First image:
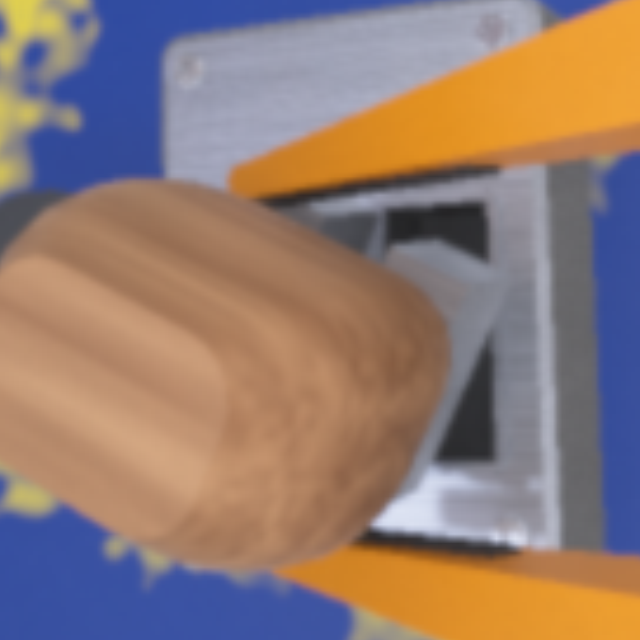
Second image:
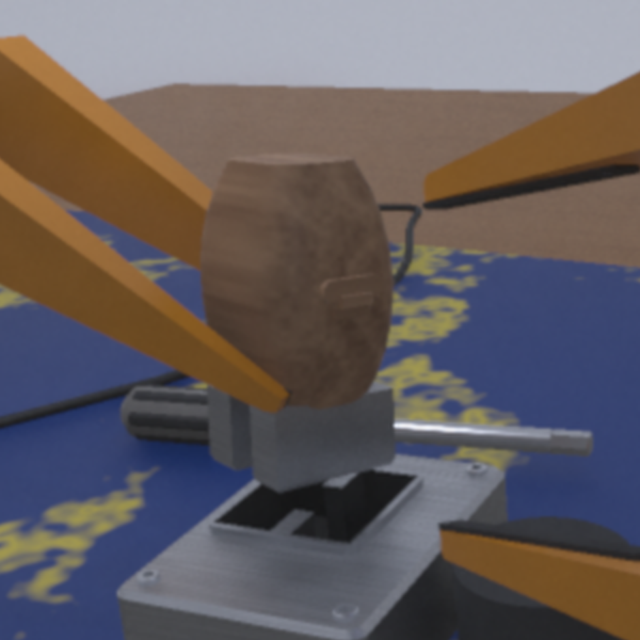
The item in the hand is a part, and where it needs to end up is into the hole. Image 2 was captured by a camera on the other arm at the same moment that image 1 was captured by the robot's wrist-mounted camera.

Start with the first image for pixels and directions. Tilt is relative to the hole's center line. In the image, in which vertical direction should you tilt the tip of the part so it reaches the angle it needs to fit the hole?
Down

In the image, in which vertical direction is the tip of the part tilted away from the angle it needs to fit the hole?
Up

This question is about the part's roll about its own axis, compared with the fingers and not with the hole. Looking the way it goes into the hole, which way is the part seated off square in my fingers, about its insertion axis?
Clockwise

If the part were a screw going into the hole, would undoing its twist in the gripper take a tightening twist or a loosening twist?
It would take a loosening twist of 29 degrees.

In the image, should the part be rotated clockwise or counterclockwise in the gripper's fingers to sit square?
counterclockwise

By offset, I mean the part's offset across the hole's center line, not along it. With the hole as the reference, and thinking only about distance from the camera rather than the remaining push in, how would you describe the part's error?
Closer to the camera than the target

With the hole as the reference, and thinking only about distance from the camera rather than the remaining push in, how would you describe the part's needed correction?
Further from the camera

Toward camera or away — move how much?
3 mm away from the camera.

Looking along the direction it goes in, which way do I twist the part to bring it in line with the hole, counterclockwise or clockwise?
Twist it 28° counterclockwise.

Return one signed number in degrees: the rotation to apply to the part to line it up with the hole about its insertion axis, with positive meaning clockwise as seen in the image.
-28

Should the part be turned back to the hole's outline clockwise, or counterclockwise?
counterclockwise
